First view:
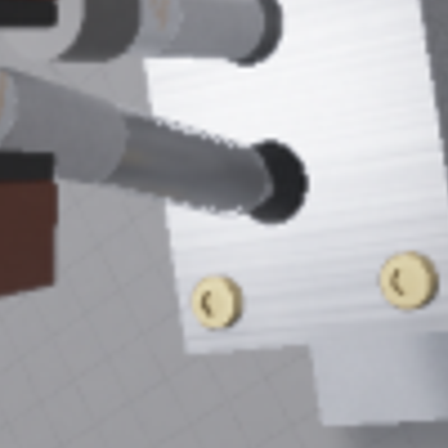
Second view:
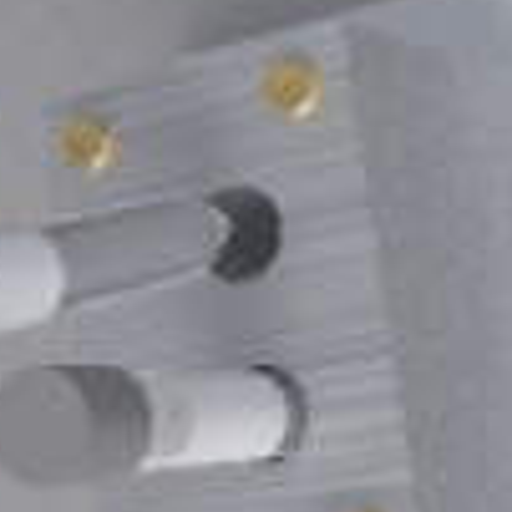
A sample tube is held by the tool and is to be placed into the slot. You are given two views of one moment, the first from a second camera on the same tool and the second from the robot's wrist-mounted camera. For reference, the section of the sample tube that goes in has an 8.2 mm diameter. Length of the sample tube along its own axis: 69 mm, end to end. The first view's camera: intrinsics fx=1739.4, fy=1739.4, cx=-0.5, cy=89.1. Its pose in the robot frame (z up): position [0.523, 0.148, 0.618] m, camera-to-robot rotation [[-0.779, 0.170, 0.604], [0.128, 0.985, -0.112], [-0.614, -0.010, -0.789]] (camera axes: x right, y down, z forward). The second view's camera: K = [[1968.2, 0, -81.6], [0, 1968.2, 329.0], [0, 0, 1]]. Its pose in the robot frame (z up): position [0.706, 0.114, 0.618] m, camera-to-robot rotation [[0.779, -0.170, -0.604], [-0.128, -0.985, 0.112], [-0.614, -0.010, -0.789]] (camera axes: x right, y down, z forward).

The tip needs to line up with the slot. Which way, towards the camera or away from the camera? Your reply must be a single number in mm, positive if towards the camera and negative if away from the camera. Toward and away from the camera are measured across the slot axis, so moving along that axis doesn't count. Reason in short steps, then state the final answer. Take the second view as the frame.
The second view: tip at (221, 226), slot at (237, 233)
The first view: tip at (265, 189), slot at (270, 182)
Let g be the gap along the axis, d the offset away from the second view's camera, and s the offset downward in the second view
s ≈ -0.6 mm
In the second view it looks 1.6 mm out along the axis: 0.48 g + 0.88 d = 1.6
In the first view it looks 0.6 mm out along the axis: 0.49 g - 0.85 d - 0.18 s = 0.6
Solving: g = 2.1 mm, d = 0.7 mm
Answer: 0.7
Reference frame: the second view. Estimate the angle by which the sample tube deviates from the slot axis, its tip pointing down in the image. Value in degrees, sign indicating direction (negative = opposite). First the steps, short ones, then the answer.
Tip at (221, 226)
30 mm back along its center line: (48, 268)
If it were straight, that would be at (46, 208)
The difference has a component of 60.1 px down in the image
At about 11.85 px/mm, that's 60.1 / 11.85 = 5.1 mm
Its back end leans asin(5.1 / 30) = 10° that way, so its tip points up in the image
Answer: -10
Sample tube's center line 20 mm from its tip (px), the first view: (168, 162)
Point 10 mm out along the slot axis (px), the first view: (223, 185)
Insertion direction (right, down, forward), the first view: [0.61, 0.01, 0.79]
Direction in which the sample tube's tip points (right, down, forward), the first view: [0.60, 0.18, 0.78]
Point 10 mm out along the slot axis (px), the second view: (185, 228)
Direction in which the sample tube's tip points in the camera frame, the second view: [0.61, -0.16, 0.78]
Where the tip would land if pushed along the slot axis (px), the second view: (232, 227)
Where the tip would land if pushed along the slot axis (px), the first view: (274, 188)
